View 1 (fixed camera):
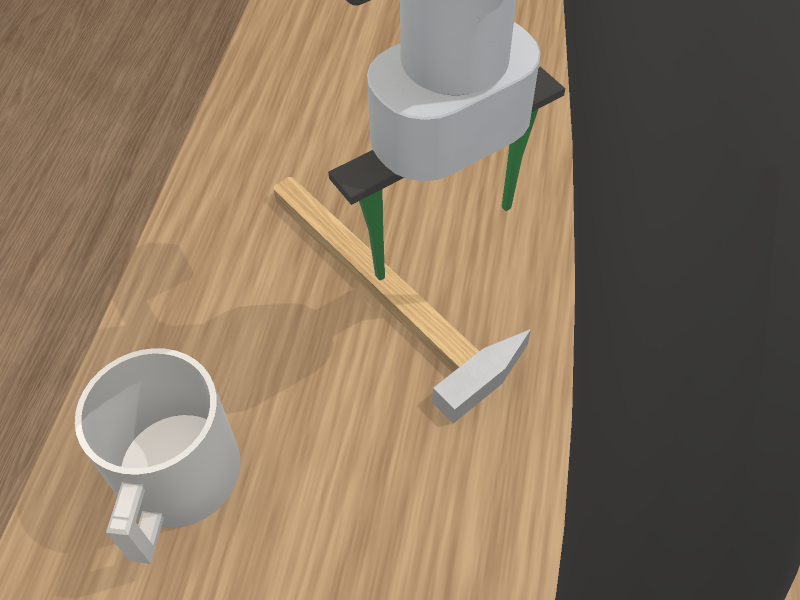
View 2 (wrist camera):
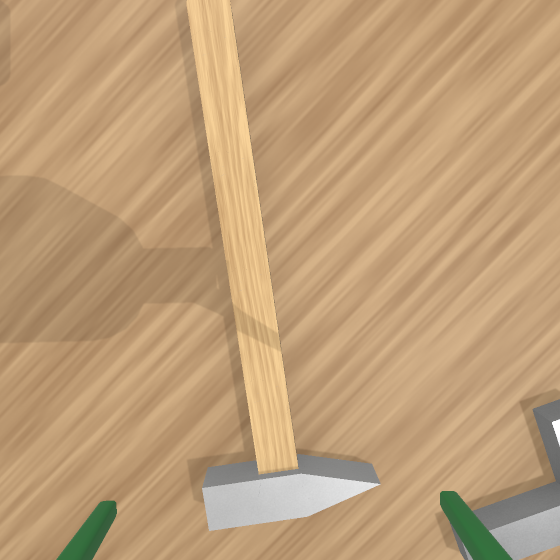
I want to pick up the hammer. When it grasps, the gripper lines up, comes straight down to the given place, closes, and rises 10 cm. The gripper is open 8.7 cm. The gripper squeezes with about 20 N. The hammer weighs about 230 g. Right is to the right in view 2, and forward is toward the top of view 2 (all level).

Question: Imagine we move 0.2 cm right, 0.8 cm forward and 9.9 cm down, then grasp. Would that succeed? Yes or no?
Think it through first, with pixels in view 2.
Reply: Open fingertips: (185, 377) and (374, 372)
Their height above the table: 0.7 cm
Way in: clear.
The fingers overlap it by 0.9 cm from their tips.
Width at the pads: 1.7 cm
Once gripped, the pads press on it head-on.
Weight: about 230 g
Center of mass: (271, 452), 3.6 cm horizontally from the middle of where it's gripped
The pads can hold that.
Answer: Yes
